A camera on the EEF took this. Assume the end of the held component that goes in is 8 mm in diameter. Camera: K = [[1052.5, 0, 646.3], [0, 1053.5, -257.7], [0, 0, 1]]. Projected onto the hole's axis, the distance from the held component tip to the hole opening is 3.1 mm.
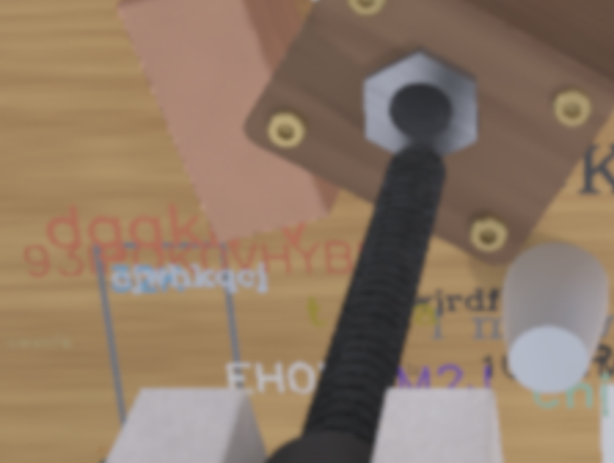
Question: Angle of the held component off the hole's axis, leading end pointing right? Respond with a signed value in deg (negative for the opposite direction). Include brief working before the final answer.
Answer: Leading end at [417, 168]
30 mm back along its center line: [367, 346]
If it were straight, that would be at [357, 346]
The difference has a component of 9.3 px right
At about 9.49 px/mm, that's 9.3 / 9.49 = 1.0 mm
Its rear end leans asin(1.0 / 30) = 2° that way, so its leading end points left
Answer: -2
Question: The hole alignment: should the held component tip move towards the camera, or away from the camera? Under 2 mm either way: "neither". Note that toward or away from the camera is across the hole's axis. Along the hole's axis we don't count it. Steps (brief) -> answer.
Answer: Leading end at [417, 168], hole at [420, 111]
Gap along the axis ≈ 3.1 mm
Pushed straight in, it lands at [422, 154]
Its miss has a component of 40.8 px away from the camera
Scale that way ≈ 6.52 px/mm
Offset = 40.8 / 6.52 = 6.3 mm
Answer: Towards
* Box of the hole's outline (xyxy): [388, 82, 452, 139]
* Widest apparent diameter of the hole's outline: 65 px
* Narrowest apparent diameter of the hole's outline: 57 px
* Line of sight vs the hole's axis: 34 deg
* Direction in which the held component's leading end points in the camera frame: [-0.03, -0.23, 0.97]
